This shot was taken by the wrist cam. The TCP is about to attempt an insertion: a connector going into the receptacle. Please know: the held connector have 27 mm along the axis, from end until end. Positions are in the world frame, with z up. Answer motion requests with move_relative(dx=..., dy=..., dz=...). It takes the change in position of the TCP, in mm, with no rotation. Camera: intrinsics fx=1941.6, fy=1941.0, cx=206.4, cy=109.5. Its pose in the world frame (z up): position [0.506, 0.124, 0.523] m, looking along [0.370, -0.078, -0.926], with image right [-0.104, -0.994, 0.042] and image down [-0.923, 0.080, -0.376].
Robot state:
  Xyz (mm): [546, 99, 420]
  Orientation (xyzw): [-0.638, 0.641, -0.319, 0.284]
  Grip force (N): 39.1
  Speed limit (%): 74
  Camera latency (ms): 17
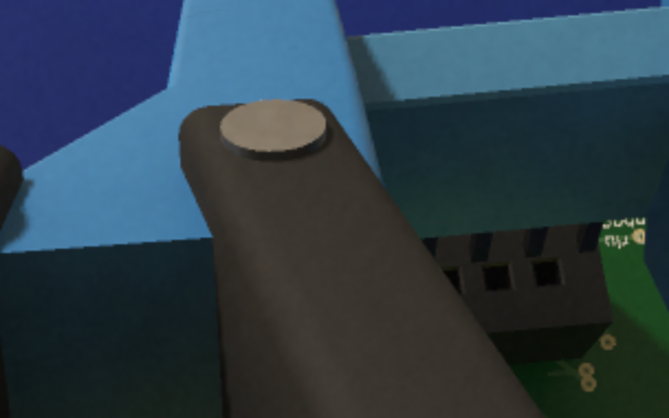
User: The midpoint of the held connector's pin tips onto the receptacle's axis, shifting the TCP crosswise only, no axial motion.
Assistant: move_relative(dx=0, dy=1, dz=0)

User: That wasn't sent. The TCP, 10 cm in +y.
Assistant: move_relative(dx=0, dy=100, dz=0)
